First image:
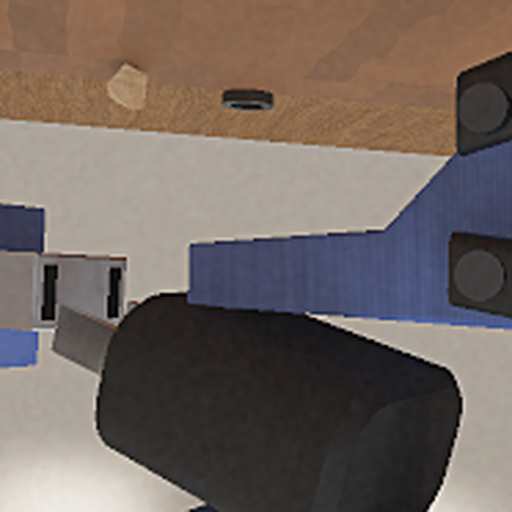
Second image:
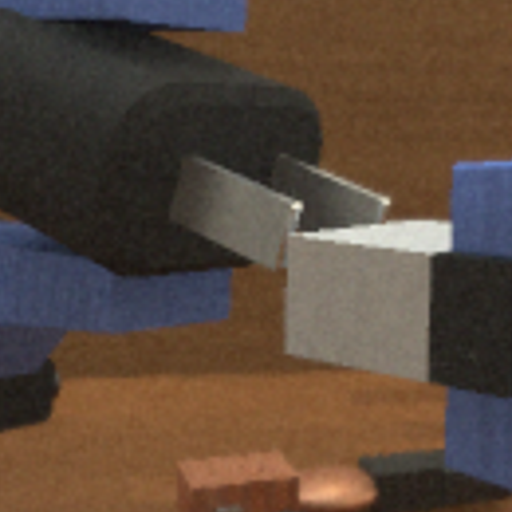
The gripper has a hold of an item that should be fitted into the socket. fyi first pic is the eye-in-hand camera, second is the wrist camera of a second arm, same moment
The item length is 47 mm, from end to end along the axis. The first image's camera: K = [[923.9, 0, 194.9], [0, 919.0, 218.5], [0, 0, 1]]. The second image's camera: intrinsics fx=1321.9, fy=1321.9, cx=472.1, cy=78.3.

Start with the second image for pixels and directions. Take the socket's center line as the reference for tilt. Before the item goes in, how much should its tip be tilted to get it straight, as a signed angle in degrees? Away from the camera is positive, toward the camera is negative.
-4°

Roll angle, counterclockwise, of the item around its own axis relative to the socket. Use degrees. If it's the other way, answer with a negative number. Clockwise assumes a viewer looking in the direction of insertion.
2

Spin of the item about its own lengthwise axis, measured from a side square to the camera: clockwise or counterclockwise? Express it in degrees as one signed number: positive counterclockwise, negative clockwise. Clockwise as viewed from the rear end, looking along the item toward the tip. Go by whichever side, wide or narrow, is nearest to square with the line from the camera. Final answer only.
-18

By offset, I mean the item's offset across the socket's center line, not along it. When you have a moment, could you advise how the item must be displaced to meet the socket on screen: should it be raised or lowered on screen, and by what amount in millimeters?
Lowered, 4 mm
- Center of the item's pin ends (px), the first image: [92, 323]
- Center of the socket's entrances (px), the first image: [83, 292]
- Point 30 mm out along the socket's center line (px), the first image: [269, 306]
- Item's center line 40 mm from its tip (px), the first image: [344, 441]
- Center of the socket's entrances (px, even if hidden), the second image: [352, 282]
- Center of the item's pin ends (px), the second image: [337, 235]
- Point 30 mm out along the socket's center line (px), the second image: [138, 249]
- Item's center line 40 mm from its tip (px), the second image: [71, 112]
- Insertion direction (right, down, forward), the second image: [0.81, 0.02, -0.59]
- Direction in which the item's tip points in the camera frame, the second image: [0.79, 0.27, -0.56]
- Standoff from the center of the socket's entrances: 2 mm
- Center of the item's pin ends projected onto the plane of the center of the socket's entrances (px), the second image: [354, 237]
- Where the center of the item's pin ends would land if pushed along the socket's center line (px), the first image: [81, 322]

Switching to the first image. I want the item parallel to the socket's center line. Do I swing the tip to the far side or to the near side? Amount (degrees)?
0°
